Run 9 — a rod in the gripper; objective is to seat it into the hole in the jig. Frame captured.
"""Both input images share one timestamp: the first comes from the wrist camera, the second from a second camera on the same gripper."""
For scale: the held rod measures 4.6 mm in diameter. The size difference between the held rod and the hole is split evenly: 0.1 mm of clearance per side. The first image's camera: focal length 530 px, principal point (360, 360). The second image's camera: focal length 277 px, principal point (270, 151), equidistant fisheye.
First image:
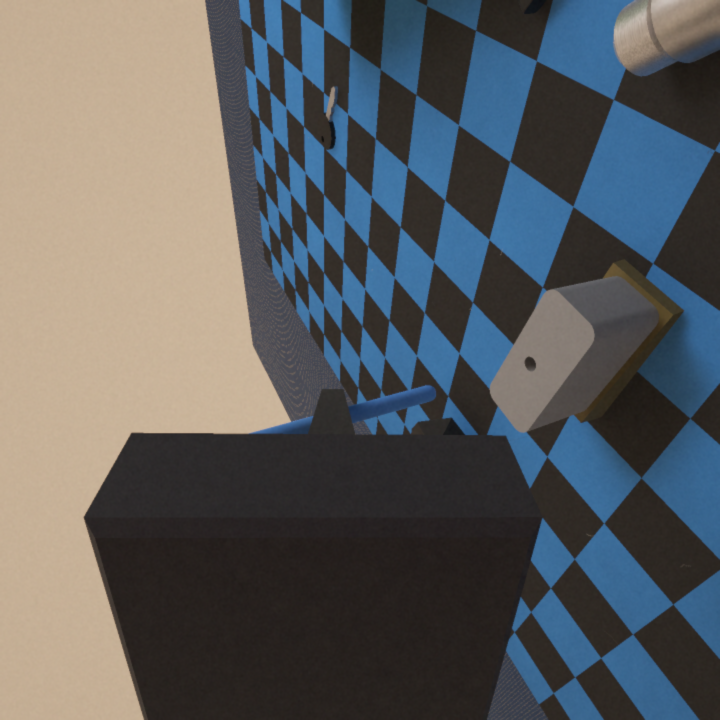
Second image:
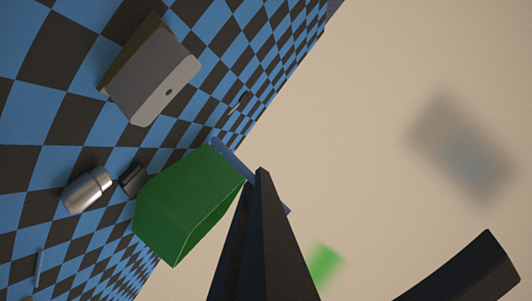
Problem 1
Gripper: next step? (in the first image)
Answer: It's lined up and straight, so slide it straight in.
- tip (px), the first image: (434, 391)
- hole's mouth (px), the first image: (530, 364)
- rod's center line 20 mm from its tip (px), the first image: (372, 408)
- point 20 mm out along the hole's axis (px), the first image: (480, 378)
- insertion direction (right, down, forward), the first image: [0.87, -0.21, 0.44]
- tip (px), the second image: (212, 137)
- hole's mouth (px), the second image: (168, 92)
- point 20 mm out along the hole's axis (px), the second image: (191, 116)
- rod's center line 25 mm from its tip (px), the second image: (246, 172)
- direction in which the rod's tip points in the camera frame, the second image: [-0.71, -0.70, 0.09]
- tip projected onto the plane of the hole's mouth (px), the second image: (168, 92)
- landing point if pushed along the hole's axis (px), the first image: (530, 364)
